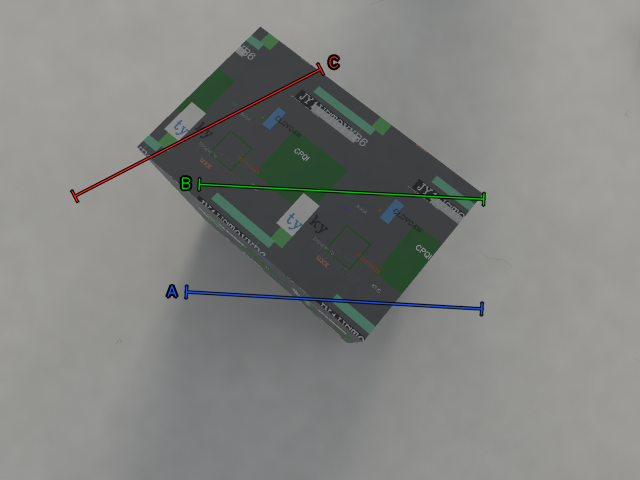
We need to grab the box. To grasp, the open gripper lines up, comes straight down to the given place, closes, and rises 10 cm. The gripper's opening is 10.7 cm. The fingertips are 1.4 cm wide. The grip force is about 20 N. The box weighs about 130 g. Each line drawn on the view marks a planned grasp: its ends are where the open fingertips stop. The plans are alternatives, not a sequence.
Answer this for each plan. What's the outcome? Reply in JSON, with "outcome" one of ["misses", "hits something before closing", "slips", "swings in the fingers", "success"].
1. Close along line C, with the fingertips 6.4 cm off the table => {"outcome": "slips"}
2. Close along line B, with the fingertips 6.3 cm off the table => {"outcome": "hits something before closing"}
